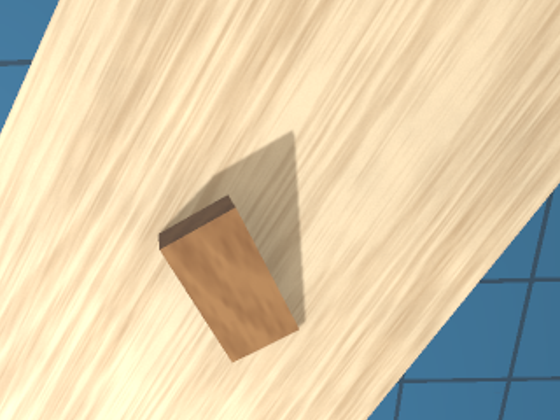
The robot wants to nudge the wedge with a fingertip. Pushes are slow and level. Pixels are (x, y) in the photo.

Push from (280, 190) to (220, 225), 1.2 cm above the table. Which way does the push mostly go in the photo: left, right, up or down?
left

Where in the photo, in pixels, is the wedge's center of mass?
(222, 270)

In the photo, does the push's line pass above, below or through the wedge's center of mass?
Above it

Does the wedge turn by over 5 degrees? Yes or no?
Yes
